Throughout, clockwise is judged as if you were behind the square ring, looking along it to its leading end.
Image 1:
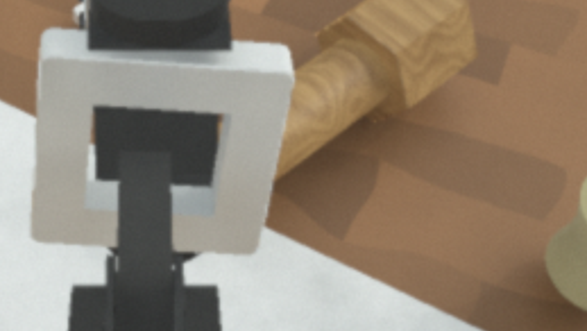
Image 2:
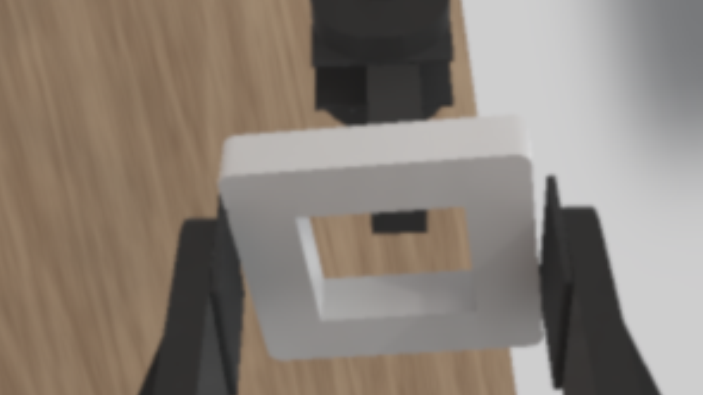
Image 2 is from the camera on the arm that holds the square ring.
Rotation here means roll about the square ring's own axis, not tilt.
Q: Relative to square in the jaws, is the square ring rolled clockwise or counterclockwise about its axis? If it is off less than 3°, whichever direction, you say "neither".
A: counterclockwise

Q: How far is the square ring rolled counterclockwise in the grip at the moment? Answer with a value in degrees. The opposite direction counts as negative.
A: 5
